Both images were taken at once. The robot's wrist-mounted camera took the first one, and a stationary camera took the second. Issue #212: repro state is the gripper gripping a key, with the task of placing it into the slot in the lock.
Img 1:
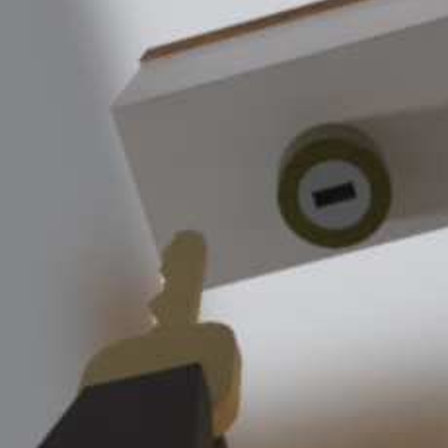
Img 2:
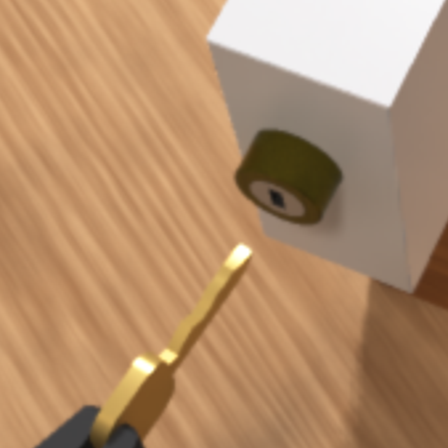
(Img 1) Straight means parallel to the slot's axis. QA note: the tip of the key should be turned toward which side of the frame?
Right

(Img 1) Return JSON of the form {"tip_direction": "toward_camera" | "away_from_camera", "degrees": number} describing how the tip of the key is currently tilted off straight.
{"tip_direction": "toward_camera", "degrees": 6.9}

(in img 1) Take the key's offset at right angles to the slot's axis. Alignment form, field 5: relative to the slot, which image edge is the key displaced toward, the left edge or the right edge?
Left edge

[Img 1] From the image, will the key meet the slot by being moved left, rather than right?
No
